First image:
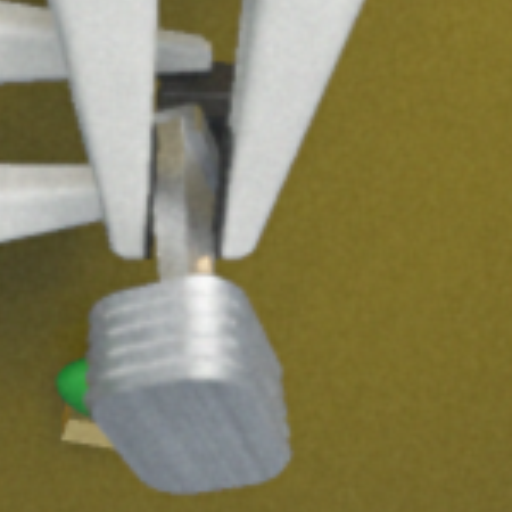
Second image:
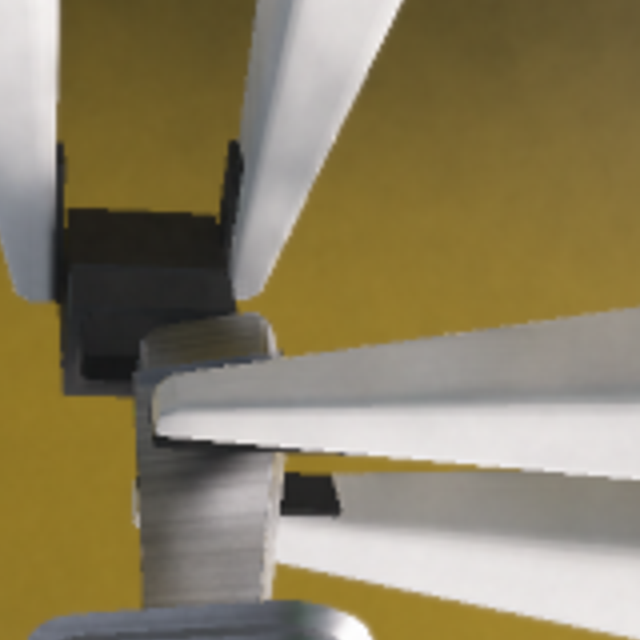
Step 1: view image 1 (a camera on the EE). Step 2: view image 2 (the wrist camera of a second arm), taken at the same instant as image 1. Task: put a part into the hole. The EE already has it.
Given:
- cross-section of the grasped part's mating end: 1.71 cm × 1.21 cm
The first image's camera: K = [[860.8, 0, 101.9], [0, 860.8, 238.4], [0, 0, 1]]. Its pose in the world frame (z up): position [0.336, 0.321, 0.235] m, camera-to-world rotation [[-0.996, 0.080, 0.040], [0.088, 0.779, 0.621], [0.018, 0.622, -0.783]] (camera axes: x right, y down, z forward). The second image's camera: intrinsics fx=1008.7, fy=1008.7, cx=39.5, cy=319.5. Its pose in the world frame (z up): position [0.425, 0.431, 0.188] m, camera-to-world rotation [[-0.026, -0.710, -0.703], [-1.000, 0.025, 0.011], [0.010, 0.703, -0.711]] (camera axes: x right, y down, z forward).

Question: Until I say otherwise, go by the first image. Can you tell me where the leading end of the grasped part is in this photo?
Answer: (181, 137)
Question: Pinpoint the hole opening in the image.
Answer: (201, 165)
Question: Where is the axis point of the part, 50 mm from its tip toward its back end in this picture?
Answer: (188, 355)
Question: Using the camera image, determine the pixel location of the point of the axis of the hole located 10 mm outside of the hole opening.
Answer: (204, 194)
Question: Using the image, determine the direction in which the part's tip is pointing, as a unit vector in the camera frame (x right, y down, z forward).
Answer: [0.04, -0.74, 0.67]
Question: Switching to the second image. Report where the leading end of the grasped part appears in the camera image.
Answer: (212, 347)
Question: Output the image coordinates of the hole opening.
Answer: (146, 354)
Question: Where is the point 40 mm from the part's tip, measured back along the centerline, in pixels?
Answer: (205, 600)
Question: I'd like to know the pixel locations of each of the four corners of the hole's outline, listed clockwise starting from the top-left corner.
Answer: (87, 317), (218, 322), (202, 389), (78, 384)
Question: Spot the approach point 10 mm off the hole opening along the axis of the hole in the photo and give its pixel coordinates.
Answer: (153, 406)
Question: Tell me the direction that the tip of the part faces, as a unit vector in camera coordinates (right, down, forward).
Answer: [0.15, -0.65, 0.75]
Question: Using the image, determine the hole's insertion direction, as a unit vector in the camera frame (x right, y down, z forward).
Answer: [-0.01, -0.66, 0.75]
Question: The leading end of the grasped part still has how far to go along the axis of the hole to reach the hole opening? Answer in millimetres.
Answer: 3 mm
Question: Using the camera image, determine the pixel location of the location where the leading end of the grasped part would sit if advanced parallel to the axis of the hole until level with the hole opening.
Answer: (209, 332)
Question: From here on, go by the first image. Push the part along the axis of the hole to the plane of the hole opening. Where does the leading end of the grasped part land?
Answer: (181, 129)
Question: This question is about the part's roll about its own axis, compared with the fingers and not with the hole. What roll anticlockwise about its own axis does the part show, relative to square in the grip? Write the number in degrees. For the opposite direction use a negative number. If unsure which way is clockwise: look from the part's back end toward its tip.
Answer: 24
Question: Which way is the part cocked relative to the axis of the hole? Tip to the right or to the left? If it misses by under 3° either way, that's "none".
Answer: none
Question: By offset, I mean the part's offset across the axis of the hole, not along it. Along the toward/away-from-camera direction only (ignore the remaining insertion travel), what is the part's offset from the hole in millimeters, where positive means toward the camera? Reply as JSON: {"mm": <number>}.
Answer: {"mm": 9}
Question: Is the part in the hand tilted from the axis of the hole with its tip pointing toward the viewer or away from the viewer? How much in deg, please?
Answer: toward, 9°
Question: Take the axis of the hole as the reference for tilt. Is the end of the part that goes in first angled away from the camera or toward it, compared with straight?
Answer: toward
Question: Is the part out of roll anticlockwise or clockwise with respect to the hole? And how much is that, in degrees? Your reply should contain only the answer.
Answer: anticlockwise, 23°
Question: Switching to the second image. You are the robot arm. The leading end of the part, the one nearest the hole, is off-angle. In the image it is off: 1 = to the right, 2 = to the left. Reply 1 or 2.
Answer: 1
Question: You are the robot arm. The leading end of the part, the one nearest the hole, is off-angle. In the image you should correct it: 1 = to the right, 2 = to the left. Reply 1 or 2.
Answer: 2
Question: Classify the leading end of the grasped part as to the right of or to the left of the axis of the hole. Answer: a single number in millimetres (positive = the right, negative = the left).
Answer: 9
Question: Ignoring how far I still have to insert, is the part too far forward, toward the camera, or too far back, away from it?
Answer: It's too far forward.
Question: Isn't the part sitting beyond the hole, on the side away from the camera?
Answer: No
